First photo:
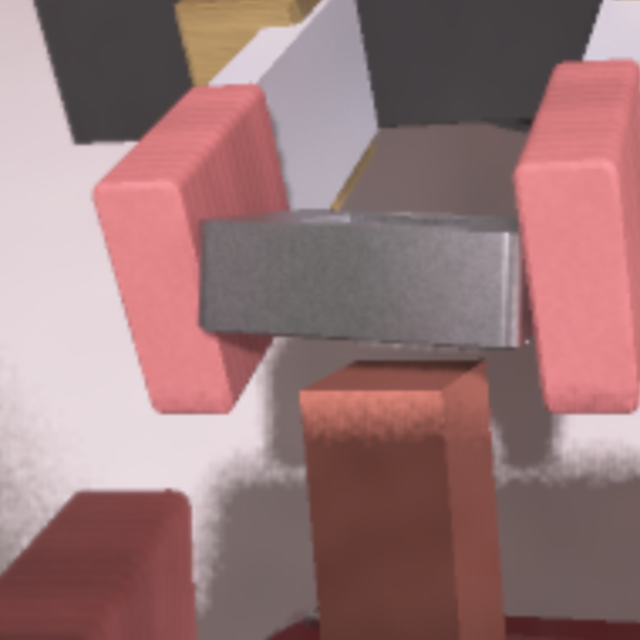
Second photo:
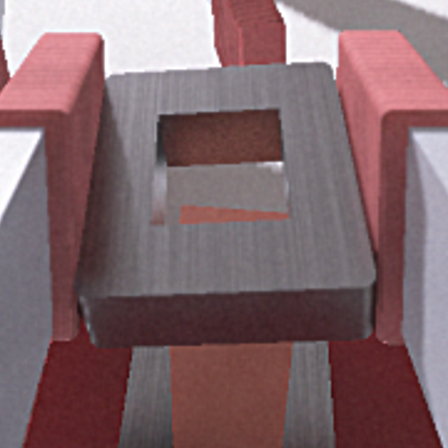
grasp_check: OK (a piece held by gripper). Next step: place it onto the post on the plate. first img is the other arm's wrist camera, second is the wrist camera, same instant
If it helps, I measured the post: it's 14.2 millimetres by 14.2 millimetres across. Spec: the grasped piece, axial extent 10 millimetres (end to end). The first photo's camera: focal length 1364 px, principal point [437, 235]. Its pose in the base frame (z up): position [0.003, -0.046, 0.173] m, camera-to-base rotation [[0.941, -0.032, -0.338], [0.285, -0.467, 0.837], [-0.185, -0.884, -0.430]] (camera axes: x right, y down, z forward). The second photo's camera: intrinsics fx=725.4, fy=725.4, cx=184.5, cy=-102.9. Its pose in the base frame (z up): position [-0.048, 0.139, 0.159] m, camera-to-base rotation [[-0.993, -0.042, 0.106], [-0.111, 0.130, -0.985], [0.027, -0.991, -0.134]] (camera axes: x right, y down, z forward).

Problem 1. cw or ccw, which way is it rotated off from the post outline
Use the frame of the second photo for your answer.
ccw
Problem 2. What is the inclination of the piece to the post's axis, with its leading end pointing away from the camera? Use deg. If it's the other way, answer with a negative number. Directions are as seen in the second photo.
3.6
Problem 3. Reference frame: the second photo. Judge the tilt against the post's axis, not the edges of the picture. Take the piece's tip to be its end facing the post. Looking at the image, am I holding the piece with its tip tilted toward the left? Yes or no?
No
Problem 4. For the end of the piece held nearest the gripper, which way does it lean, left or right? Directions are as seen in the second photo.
left
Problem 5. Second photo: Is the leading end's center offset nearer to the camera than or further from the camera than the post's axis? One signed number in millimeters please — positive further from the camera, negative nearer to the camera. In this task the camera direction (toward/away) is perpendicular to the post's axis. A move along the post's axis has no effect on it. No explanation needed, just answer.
1.7
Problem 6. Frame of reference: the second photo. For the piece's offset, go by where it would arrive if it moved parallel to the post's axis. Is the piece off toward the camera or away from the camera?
away from the camera
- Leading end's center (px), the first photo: [396, 322]
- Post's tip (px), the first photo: [395, 374]
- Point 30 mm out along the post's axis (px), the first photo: [371, 66]
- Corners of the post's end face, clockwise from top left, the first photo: [299, 390], [355, 361], [485, 359], [441, 390]
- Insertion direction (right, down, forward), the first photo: [0.07, 0.99, 0.09]
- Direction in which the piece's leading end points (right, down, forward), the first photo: [-0.03, 1.00, 0.06]
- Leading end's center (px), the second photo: [225, 216]
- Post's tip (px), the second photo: [233, 259]
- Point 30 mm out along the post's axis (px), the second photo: [241, 70]
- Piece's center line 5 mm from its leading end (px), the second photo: [222, 189]
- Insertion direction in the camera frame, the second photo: [0.01, 0.87, 0.48]
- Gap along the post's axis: 5.5 mm
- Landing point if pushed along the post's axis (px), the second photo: [225, 246]
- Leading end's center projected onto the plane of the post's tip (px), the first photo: [400, 378]
